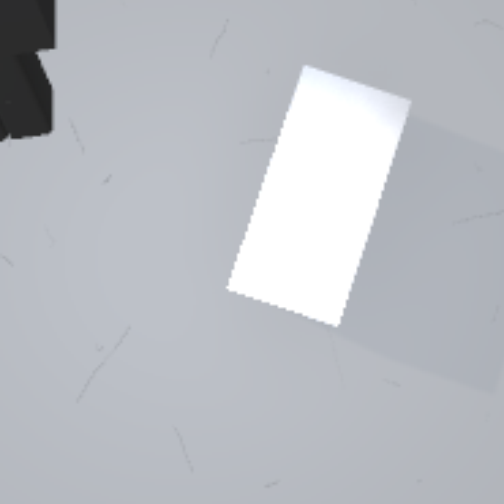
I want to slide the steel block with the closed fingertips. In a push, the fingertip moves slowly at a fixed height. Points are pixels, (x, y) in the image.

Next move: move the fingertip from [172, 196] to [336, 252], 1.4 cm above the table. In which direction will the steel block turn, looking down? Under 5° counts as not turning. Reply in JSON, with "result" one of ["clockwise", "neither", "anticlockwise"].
{"result": "anticlockwise"}
